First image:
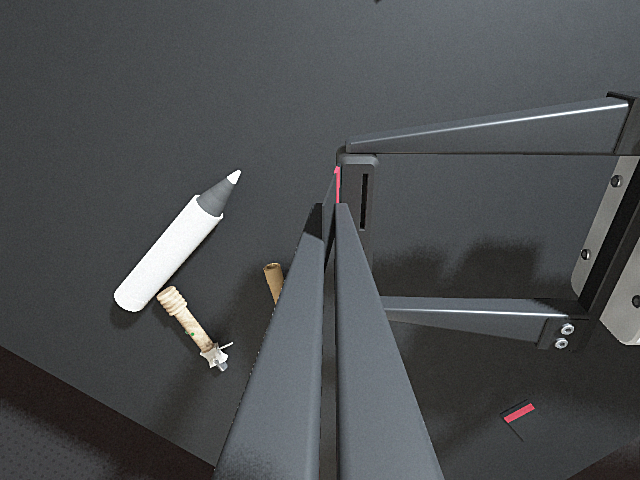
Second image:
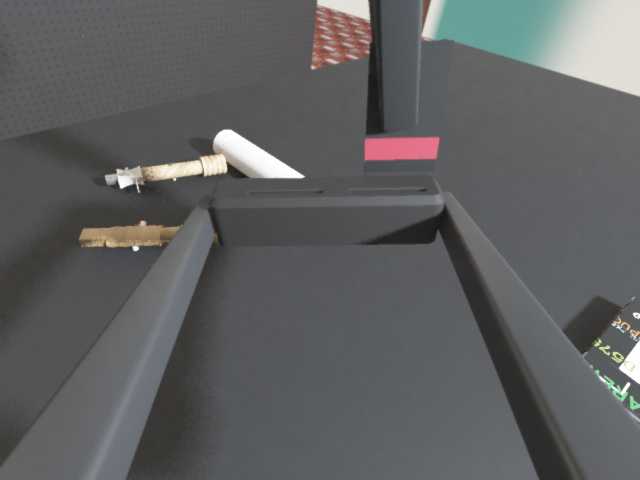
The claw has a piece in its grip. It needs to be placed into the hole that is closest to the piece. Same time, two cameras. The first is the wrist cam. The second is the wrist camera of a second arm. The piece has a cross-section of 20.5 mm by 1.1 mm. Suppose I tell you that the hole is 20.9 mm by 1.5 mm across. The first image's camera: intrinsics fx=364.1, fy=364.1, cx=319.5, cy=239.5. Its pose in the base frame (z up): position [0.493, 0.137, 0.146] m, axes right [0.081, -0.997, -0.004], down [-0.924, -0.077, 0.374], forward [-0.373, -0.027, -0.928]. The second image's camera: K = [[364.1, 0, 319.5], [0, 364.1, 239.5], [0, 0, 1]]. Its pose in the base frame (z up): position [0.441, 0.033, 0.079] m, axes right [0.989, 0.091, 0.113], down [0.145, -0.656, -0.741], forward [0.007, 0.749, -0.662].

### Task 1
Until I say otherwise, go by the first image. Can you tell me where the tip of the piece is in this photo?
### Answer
(338, 192)
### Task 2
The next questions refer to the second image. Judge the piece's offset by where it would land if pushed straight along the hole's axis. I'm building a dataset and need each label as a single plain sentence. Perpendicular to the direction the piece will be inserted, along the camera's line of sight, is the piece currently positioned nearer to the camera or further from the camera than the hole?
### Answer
It is positioned further from the camera.
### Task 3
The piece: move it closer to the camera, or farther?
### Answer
Closer
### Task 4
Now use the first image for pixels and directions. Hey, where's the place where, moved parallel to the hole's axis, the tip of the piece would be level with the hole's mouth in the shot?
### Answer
(338, 191)
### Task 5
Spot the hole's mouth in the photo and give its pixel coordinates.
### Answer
(363, 203)
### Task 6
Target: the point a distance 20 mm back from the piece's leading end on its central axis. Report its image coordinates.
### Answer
(330, 218)
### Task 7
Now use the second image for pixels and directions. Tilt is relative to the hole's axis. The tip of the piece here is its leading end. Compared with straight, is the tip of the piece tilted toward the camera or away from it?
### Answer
The tip is tilted 8° toward the camera.
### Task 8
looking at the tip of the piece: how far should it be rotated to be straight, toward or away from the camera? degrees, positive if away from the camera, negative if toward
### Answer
+8°
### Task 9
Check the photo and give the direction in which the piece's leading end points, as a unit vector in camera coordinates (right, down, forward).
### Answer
[0.02, 0.84, 0.54]
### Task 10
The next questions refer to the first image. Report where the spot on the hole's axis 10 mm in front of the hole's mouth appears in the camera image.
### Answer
(365, 215)
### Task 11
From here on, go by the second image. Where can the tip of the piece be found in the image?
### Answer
(398, 171)
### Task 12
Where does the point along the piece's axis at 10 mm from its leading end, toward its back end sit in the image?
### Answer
(402, 137)
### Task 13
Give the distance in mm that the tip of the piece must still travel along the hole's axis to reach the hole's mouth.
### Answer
0.8 mm
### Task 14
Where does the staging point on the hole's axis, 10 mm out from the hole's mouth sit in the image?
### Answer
(391, 157)
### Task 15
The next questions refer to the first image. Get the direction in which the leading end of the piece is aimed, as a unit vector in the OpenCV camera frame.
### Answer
[0.16, -0.49, 0.86]
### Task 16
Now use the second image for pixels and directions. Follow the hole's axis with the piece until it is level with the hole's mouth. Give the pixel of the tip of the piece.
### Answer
(398, 173)
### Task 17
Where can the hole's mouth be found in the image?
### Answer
(387, 190)
